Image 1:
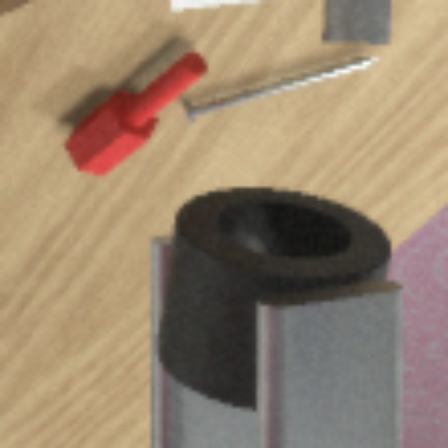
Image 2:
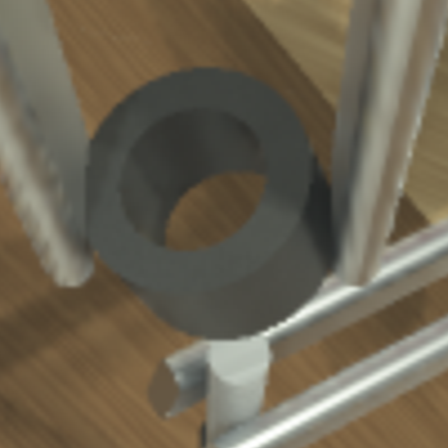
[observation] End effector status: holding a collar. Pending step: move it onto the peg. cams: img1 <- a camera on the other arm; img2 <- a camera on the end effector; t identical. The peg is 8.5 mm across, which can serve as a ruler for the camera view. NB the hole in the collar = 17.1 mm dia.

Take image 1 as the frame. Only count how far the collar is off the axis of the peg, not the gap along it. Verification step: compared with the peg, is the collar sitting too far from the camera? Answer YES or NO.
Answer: NO
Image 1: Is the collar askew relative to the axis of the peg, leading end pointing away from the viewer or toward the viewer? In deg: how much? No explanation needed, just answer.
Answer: 14 deg toward
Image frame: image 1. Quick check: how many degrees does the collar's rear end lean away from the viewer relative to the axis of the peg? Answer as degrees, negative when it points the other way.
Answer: +14
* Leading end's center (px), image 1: [285, 228]
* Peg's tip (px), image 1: [356, 42]
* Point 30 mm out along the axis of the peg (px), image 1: [349, 279]
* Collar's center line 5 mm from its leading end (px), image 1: [278, 265]
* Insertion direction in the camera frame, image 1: [0.03, -1.00, -0.01]
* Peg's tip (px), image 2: [239, 355]
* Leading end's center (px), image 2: [231, 236]
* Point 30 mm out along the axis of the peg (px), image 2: [247, 283]
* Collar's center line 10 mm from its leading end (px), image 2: [210, 204]
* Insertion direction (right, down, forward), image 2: [-0.05, 0.22, 0.97]
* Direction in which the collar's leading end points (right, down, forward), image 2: [0.22, 0.23, 0.95]
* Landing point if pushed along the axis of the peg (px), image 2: [227, 296]
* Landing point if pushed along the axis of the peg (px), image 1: [290, 41]
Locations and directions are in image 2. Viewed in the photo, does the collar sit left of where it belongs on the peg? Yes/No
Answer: Yes
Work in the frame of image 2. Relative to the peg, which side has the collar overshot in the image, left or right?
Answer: Left
